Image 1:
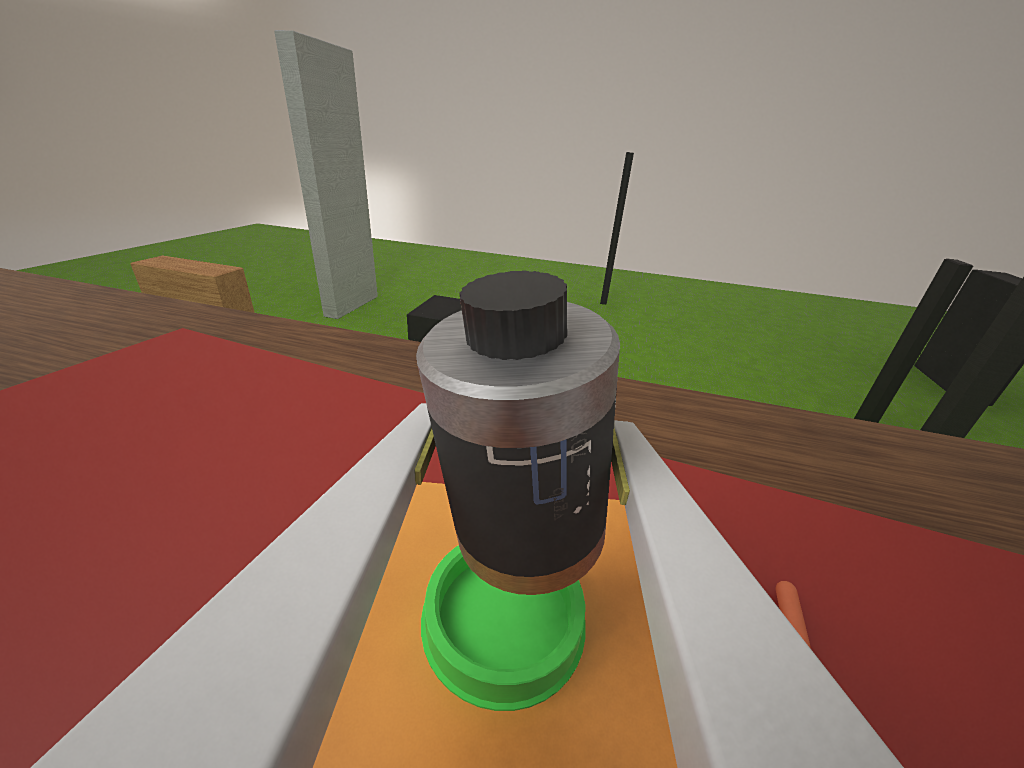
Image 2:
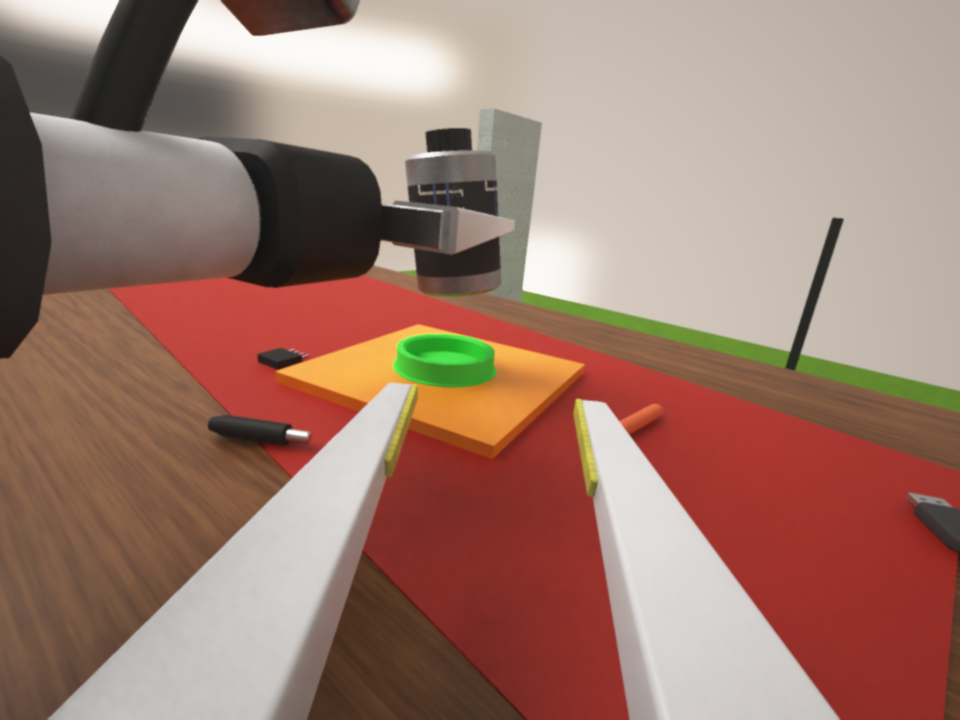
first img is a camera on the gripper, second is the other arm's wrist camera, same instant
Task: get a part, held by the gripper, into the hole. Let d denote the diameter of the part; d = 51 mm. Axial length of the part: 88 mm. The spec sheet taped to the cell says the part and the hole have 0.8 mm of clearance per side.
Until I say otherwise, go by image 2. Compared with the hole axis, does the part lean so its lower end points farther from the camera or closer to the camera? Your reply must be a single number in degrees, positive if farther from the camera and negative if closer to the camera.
0

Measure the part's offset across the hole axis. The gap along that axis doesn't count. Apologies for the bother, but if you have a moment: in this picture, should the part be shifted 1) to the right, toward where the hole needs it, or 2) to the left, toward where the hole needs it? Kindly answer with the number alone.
2

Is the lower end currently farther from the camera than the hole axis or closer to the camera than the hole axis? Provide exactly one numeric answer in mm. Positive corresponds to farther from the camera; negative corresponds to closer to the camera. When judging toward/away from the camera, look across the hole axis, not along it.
-3

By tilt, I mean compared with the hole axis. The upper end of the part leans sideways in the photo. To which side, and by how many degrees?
Left, 8°

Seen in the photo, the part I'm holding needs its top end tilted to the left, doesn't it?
No

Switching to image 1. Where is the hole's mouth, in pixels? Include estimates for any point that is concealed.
(505, 595)

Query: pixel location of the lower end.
(530, 527)

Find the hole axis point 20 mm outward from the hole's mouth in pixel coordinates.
(508, 562)

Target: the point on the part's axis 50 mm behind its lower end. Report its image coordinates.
(522, 415)

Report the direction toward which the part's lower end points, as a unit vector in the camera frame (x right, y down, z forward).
[0.07, 0.83, 0.55]

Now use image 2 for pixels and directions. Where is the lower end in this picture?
(460, 288)

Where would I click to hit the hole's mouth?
(446, 347)

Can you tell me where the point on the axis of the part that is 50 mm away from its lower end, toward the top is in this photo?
(453, 202)

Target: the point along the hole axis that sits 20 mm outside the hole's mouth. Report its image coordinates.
(448, 317)

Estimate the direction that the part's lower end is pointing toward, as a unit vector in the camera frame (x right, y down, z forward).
[0.06, 0.94, 0.33]

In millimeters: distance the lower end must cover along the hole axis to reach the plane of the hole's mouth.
40 mm

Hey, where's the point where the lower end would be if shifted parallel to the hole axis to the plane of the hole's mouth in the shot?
(455, 349)

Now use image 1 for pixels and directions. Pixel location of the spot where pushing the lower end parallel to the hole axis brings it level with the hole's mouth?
(522, 596)
